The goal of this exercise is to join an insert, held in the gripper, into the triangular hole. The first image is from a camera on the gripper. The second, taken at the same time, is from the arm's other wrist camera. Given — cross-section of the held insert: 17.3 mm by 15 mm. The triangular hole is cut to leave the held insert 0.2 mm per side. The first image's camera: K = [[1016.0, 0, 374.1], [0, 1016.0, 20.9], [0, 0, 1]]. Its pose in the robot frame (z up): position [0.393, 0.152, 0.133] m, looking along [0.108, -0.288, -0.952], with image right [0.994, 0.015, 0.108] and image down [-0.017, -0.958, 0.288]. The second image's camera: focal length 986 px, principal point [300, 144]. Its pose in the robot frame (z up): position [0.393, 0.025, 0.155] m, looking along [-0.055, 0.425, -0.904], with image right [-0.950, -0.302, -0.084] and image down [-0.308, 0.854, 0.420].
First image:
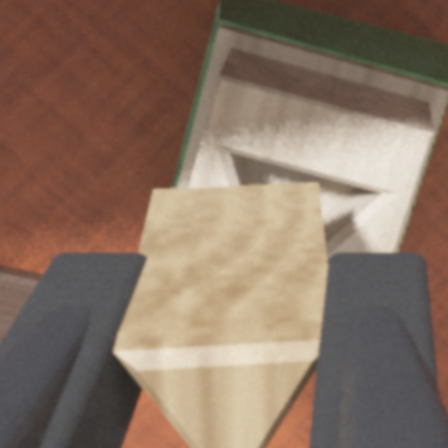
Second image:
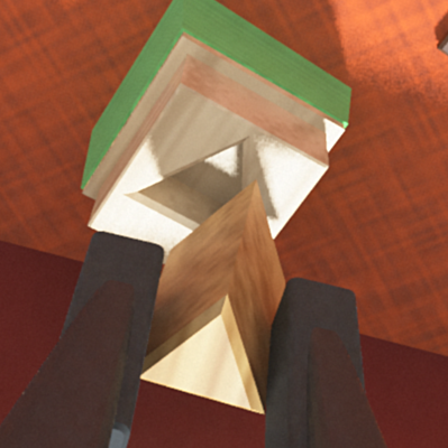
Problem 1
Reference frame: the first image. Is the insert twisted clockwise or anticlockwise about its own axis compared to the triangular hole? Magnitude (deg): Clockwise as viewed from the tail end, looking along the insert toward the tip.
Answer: anticlockwise, 16 deg

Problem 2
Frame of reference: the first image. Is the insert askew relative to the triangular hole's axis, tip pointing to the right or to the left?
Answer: left

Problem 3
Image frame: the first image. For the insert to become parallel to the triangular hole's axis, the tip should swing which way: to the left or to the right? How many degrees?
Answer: right, 6 deg

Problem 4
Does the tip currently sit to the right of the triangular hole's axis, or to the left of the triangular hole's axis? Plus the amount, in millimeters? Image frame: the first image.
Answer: left, 6 mm

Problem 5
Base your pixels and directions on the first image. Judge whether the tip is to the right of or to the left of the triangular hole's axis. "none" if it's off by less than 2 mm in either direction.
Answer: left

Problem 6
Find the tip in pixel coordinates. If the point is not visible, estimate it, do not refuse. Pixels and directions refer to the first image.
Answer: [238, 223]

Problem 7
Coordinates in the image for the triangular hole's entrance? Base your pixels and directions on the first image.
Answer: [294, 217]

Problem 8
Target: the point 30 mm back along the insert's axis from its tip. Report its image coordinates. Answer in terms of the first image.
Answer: [228, 402]

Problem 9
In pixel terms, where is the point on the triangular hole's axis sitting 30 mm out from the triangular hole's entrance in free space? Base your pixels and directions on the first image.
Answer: [267, 374]

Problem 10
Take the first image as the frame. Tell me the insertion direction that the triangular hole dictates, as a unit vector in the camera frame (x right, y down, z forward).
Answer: [0.00, -0.26, 0.97]

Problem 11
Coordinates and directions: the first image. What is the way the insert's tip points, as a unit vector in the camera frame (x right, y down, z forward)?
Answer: [-0.10, -0.29, 0.95]

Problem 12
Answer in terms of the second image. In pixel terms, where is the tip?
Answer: [238, 233]

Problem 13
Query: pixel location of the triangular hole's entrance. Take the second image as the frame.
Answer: [206, 197]

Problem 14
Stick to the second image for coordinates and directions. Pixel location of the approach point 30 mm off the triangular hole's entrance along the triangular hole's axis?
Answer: [187, 328]

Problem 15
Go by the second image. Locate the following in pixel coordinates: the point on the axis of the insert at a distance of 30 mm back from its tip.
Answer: [204, 363]

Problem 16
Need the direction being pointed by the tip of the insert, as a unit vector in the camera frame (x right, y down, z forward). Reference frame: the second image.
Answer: [0.07, -0.42, 0.90]

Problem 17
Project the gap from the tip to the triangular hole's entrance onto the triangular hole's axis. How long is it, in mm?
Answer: 5 mm

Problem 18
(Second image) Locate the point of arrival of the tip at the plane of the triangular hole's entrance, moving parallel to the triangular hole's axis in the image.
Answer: [240, 215]

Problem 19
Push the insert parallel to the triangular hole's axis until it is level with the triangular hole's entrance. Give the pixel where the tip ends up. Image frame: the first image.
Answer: [244, 204]
